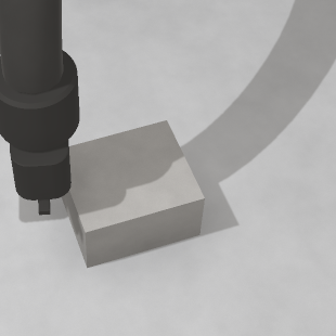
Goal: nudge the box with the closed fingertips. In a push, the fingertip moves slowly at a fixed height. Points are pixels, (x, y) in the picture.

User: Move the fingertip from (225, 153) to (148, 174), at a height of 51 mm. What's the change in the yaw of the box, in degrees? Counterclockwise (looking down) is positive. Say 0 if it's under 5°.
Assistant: 0
